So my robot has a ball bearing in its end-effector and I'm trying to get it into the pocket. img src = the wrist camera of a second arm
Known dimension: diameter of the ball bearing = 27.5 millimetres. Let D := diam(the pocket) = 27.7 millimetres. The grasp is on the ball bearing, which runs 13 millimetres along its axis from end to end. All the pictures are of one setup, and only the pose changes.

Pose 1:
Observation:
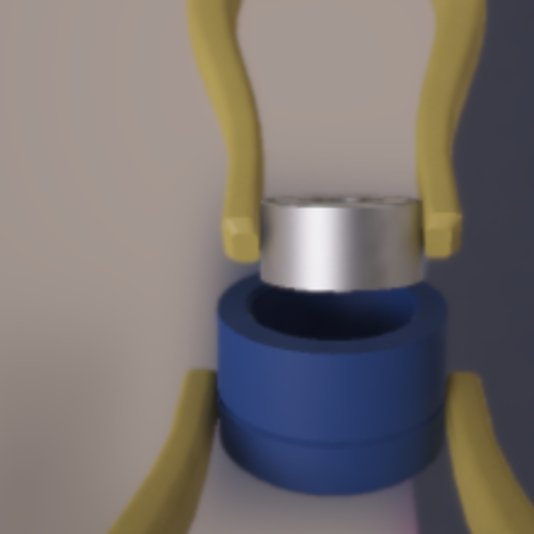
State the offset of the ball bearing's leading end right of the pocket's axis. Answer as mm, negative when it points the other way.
1.6

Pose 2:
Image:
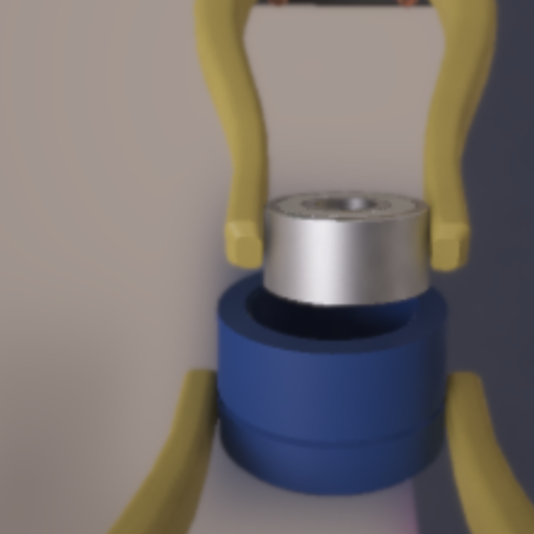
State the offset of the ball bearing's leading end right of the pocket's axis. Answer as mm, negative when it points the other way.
2.4

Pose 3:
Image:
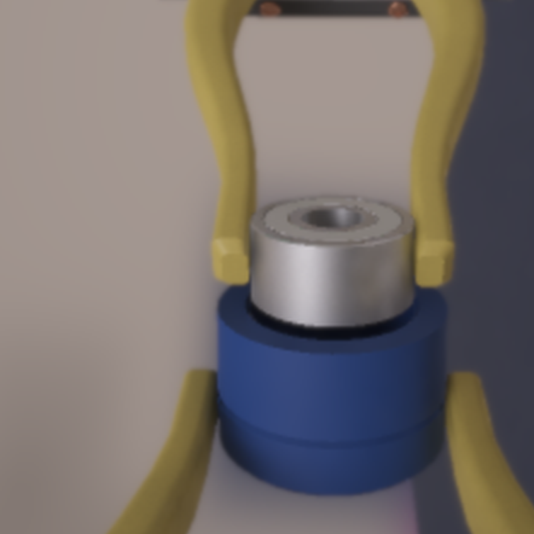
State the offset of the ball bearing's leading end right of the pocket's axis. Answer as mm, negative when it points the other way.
0.0

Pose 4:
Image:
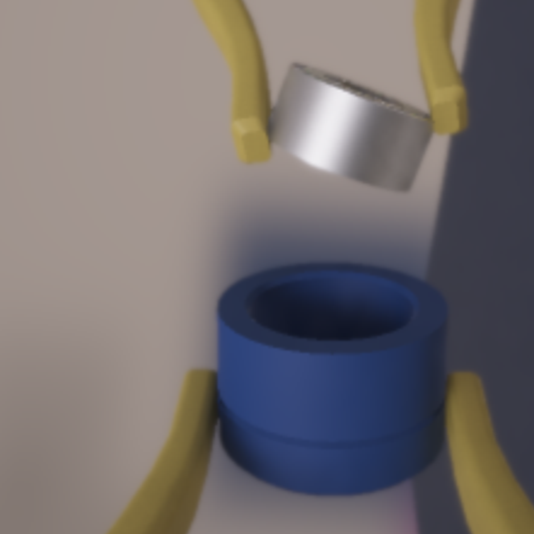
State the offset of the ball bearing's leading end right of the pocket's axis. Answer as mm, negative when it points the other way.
0.7

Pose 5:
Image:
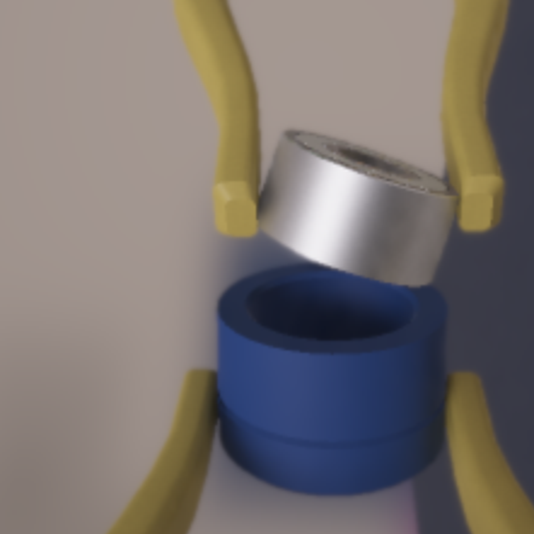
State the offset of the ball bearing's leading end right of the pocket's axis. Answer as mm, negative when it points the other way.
1.6

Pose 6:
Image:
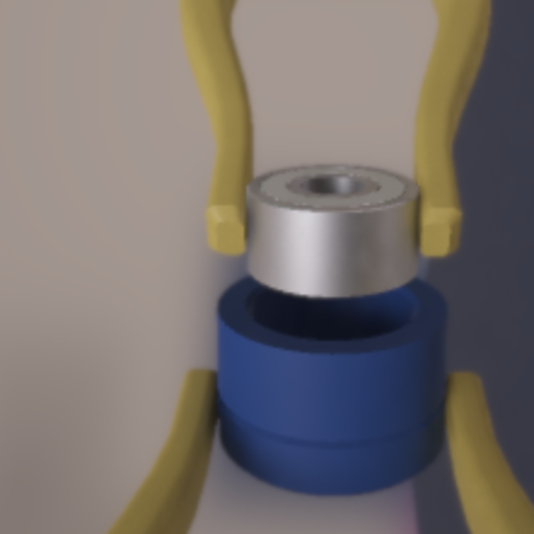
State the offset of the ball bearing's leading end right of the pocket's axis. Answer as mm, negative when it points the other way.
0.1
